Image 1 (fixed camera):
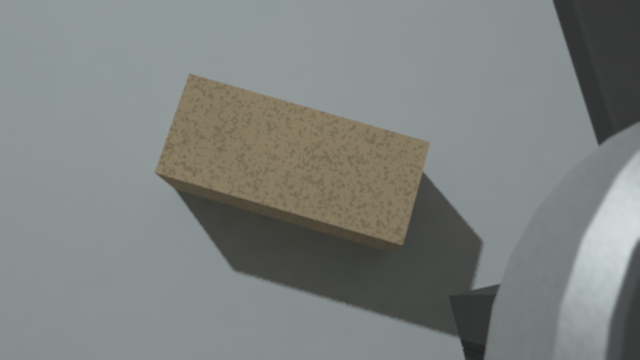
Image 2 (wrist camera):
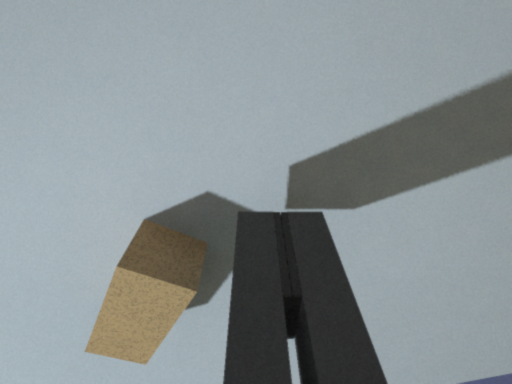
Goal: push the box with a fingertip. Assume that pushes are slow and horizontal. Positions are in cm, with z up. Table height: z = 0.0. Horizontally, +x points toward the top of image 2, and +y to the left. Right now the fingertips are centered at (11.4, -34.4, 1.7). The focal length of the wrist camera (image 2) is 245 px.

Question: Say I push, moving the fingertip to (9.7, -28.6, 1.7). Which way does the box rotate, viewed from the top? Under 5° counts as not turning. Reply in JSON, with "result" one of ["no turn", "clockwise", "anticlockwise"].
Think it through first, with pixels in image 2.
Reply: The push goes from (278, 233) to (143, 263).
In image 2, it goes mostly left.
The center of mass is at (145, 298). Projected to the push's height, it's at (142, 304).
The push's line passes above the center of mass.
Pushing left, above the center of mass, turns it counterclockwise.
Answer: {"result": "anticlockwise"}
